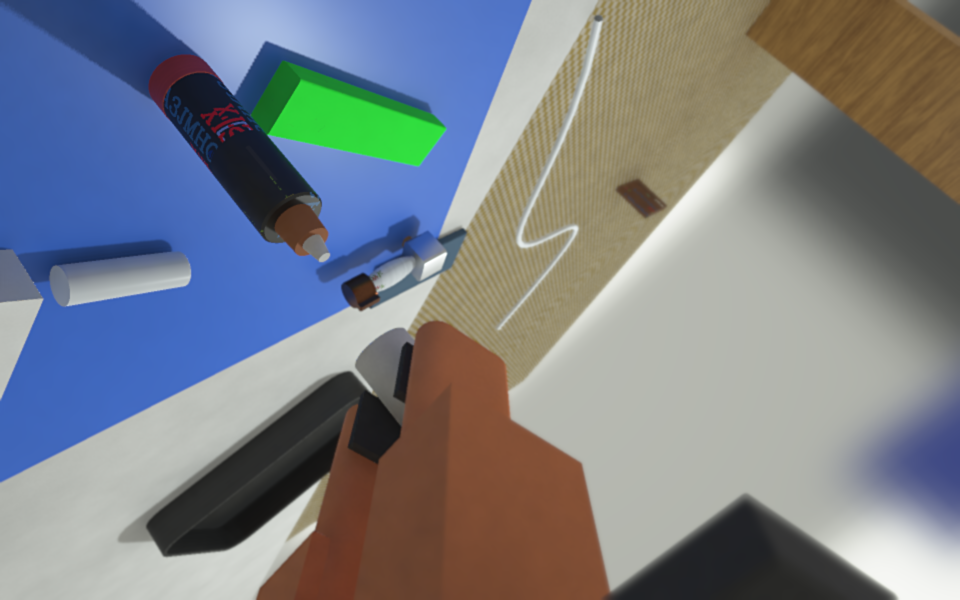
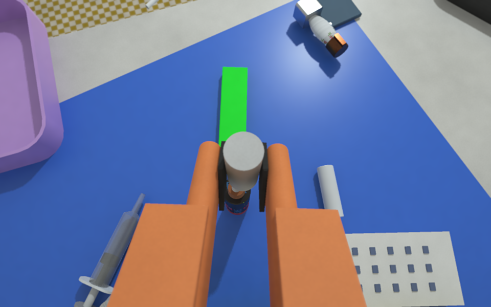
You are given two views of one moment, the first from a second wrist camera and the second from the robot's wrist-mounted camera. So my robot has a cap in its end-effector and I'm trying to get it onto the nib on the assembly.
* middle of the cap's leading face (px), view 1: (380, 347)
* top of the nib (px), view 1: (324, 257)
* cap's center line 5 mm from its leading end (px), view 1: (393, 363)
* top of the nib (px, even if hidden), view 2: (236, 185)
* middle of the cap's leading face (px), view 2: (242, 176)
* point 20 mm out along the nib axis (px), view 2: (235, 177)
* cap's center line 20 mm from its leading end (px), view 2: (243, 165)
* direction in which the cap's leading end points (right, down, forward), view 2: [-0.02, 0.29, 0.96]
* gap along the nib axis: 26.1 mm
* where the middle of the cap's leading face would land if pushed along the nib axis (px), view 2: (242, 186)
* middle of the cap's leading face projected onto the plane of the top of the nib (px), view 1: (315, 267)

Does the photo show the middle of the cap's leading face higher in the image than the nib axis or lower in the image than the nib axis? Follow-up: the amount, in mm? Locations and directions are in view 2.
0.6 mm lower

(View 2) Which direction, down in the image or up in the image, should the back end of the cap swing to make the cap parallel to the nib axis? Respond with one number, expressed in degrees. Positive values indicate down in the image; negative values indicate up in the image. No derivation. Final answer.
0
